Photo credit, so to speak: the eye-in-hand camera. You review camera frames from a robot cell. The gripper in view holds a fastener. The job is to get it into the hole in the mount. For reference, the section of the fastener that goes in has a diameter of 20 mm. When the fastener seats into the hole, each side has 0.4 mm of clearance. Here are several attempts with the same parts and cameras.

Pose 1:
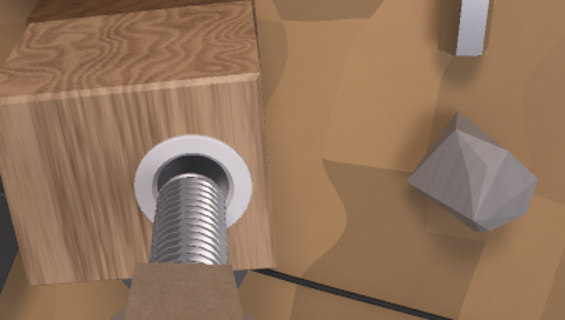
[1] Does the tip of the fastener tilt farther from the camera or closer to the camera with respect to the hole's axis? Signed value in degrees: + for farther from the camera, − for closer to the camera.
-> +3

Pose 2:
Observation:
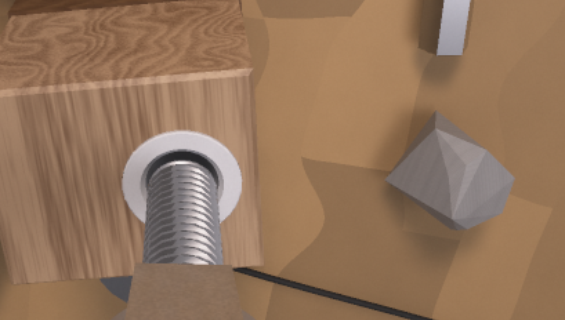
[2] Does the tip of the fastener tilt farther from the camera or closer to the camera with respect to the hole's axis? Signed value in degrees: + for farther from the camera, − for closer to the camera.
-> 0

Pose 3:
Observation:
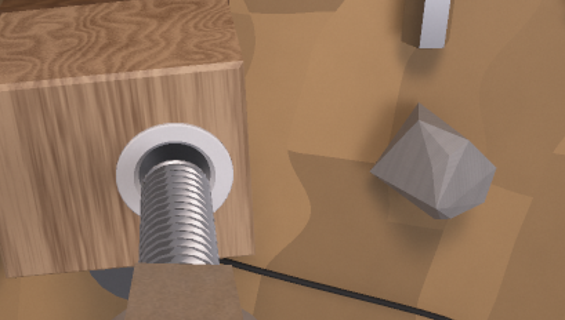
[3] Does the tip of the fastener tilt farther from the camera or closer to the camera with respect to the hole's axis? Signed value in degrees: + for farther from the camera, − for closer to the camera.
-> 0
